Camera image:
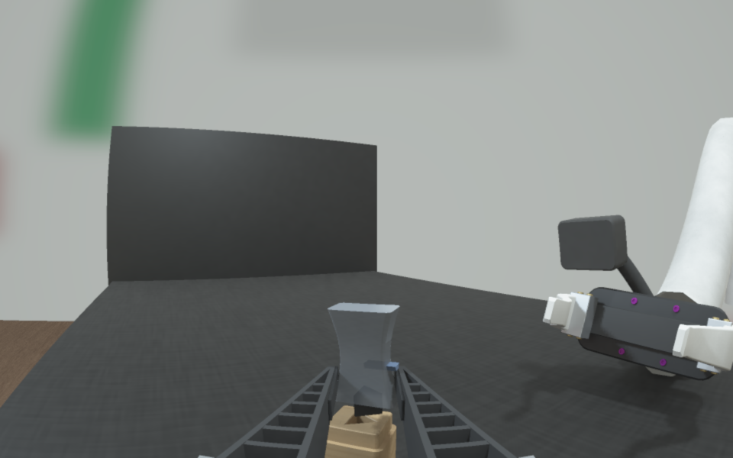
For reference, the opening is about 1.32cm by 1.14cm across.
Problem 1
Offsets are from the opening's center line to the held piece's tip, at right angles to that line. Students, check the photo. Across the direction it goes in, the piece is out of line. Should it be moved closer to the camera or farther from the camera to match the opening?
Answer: Farther
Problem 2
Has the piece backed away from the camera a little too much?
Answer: No
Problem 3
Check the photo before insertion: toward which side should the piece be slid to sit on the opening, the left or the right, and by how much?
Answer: The left, 3.2 mm
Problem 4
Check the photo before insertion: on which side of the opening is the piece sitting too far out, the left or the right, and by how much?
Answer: The right, 3.2 mm
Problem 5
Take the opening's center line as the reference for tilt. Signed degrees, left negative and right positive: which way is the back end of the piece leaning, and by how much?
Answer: -2°
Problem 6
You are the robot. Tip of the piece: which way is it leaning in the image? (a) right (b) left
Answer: a
